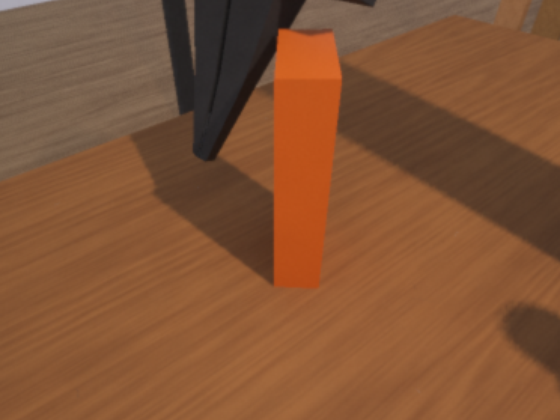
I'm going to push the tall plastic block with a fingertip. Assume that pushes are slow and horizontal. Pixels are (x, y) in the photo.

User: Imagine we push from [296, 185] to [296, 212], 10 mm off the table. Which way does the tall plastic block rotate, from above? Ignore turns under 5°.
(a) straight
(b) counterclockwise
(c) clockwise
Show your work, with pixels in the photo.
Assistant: In the photo, it goes mostly down.
The center of mass is at [300, 169]. Projected to the push's height, it's at [296, 239].
The push's line passes through the center of mass.
Pushing down, through the center of mass, slides it with almost no turn.
Answer: a
